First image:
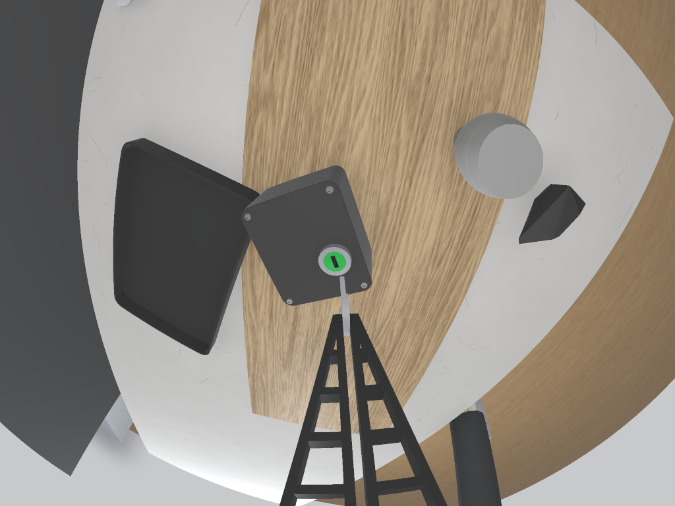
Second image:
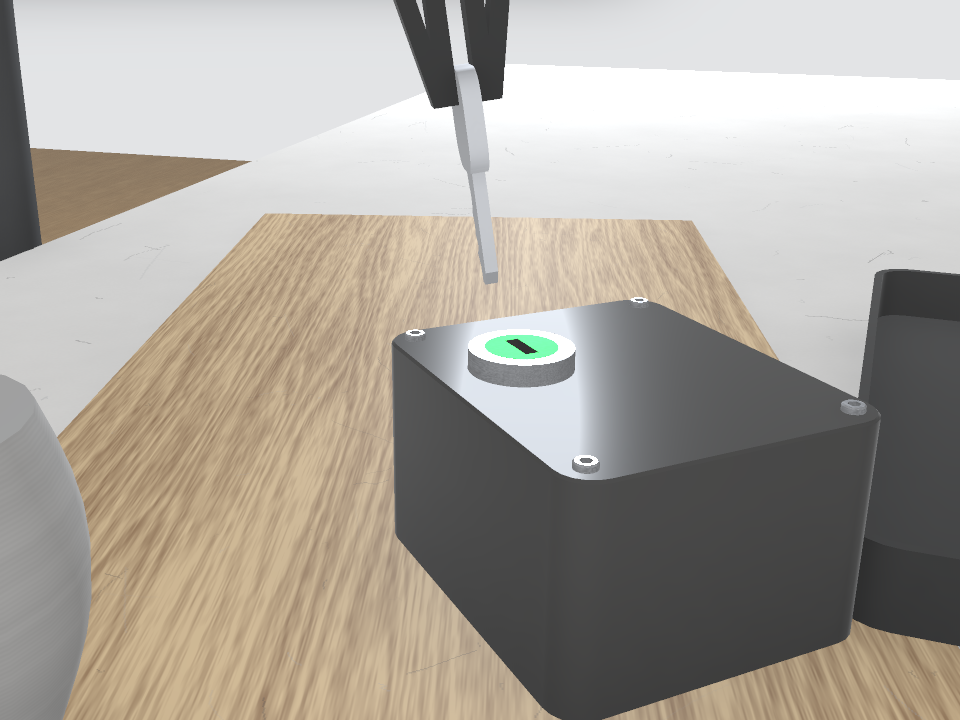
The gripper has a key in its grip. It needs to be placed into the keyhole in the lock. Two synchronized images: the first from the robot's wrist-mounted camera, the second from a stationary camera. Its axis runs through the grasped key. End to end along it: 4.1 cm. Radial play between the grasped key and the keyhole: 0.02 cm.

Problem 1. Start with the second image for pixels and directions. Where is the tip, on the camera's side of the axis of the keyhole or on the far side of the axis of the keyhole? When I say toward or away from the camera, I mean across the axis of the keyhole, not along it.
Far side

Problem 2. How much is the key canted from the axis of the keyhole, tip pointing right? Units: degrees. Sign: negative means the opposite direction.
8

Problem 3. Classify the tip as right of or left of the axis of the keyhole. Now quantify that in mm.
Left, 6.2 mm

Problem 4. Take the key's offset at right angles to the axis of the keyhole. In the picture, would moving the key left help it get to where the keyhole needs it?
No

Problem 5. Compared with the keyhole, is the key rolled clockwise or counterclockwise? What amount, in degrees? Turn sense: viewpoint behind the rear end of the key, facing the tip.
Clockwise, 18 deg

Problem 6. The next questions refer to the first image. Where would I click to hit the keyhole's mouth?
(334, 261)

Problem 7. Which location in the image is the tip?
(341, 279)

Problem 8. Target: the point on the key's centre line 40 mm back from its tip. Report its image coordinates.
(346, 326)

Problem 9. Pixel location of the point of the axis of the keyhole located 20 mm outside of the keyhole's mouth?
(330, 279)

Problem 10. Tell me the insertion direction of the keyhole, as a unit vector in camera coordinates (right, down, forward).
[0.12, -0.47, 0.87]

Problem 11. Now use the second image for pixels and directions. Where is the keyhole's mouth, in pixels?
(521, 346)

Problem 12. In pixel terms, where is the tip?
(490, 282)

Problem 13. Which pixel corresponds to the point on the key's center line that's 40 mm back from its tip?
(462, 72)

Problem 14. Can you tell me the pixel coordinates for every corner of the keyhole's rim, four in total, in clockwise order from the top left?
(504, 340), (517, 338), (538, 352), (525, 354)

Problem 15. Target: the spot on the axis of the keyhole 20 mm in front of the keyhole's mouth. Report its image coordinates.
(524, 246)

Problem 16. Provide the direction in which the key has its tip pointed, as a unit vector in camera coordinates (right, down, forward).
[0.13, 0.94, 0.33]

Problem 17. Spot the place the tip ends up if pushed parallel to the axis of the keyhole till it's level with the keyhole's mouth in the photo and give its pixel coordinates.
(489, 339)

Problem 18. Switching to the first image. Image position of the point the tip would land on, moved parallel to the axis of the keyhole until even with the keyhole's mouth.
(343, 268)

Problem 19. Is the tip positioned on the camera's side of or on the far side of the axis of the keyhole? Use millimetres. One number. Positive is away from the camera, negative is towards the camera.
4.0

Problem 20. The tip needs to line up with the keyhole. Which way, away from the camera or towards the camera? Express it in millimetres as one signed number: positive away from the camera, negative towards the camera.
-4.0

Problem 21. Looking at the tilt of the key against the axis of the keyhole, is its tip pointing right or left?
Left
